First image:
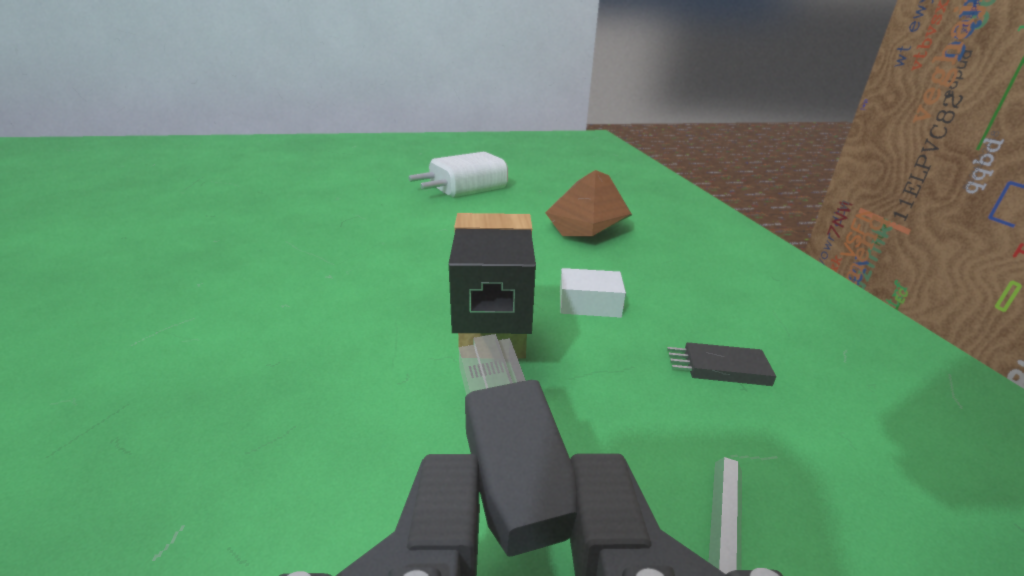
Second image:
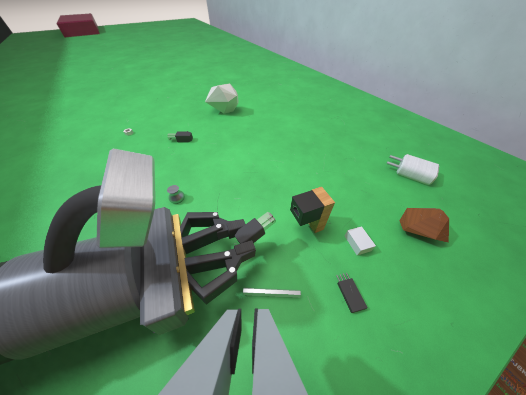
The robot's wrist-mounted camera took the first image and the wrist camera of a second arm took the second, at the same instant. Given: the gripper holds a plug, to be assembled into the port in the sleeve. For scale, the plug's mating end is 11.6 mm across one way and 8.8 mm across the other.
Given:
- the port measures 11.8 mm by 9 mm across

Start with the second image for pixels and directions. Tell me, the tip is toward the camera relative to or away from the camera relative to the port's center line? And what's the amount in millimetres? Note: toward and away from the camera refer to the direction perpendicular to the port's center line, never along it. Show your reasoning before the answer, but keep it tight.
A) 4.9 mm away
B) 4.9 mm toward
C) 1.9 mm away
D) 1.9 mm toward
The second image: tip at x=272, y=216, port at x=296, y=211
The first image: tip at x=484, y=352, port at x=492, y=300
Let g be the gap along the axis, d the offset away from the second image's camera, and s the offset downward in the second image
s ≈ -2.9 mm
In the second image it looks 24.3 mm out along the axis: 0.93 g + 0.38 d = 24.3
In the first image it looks -1.5 mm across the axis (right is positive): -0.52 d + 0.85 s = -1.5
Solving: g = 26.9 mm, d = -1.9 mm
Final answer: D
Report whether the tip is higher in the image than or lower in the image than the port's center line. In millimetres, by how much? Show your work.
Tip at x=272, y=216, port at x=296, y=211
Gap along the axis ≈ 27.0 mm
Pushed straight in, it lands at x=295, y=208
Its miss has a component of 2.8 px up in the image
Scale that way ≈ 0.97 px/mm
Offset = 2.8 / 0.97 = 2.9 mm
Final answer: 2.9 mm higher
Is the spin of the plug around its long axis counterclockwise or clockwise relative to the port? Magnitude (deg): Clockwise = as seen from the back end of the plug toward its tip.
0 degrees
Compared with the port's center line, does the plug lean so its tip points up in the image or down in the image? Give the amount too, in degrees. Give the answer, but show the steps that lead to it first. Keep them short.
Tip at x=272, y=216
30 mm back along its center line: x=247, y=235
If it were straight, that would be at x=243, y=226
The difference has a component of 9.7 px down in the image
At about 1.05 px/mm, that's 9.7 / 1.05 = 9.2 mm
Its back end leans asin(9.2 / 30) = 18° that way, so its tip points up in the image
Final answer: 18 degrees up
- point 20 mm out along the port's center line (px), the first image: x=490, y=344
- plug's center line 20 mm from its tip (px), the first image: x=507, y=427
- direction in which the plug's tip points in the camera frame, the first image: [-0.27, -0.63, 0.73]
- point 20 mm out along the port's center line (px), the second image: x=278, y=217
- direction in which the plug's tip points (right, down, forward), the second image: [0.78, -0.56, 0.26]
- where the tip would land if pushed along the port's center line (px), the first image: x=487, y=291
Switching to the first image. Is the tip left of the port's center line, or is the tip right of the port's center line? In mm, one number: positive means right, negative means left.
-1.5
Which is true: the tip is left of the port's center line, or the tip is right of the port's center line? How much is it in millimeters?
1.5 mm left
